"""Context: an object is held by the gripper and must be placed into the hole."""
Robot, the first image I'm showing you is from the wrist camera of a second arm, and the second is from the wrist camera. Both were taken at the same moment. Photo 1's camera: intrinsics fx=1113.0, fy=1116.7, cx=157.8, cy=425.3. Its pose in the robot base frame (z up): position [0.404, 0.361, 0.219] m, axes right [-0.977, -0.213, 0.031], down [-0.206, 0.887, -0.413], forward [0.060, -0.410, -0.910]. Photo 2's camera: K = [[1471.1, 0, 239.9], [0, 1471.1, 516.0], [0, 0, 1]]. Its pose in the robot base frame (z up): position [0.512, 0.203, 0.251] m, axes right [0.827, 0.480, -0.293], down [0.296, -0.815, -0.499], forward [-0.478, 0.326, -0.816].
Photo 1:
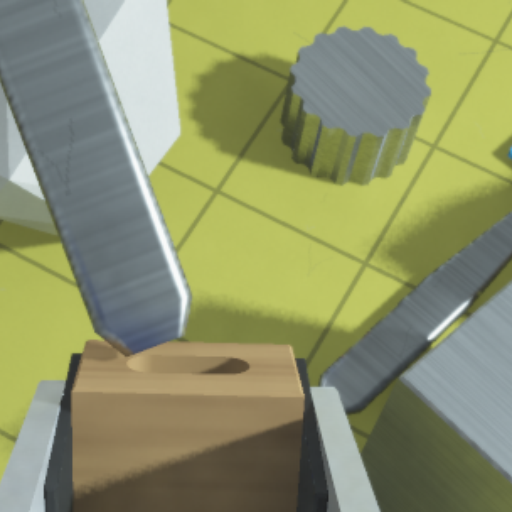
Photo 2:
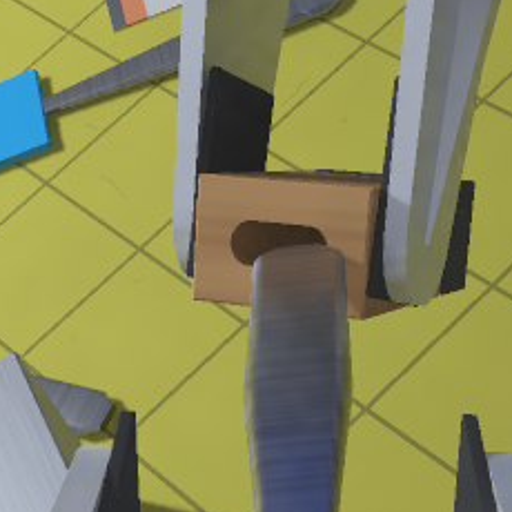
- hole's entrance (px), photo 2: (278, 246)
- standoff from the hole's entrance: 2.0 mm
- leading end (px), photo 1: (155, 346)

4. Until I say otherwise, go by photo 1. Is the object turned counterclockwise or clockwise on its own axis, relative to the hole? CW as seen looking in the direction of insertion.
counterclockwise
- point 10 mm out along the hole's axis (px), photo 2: (249, 250)
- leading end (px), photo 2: (299, 253)
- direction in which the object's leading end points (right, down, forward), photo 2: [0.04, -0.53, 0.85]
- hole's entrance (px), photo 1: (188, 364)
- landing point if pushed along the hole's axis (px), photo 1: (155, 362)

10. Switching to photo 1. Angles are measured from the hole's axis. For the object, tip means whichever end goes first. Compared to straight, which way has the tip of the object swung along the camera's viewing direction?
Toward the camera

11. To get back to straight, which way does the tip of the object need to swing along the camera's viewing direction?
Away from the camera
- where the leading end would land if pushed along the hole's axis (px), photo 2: (304, 252)
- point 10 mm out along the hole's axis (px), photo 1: (190, 280)
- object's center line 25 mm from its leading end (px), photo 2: (298, 332)
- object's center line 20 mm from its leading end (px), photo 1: (94, 182)

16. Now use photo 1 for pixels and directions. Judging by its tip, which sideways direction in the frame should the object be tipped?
Left

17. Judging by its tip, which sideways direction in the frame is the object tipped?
Right
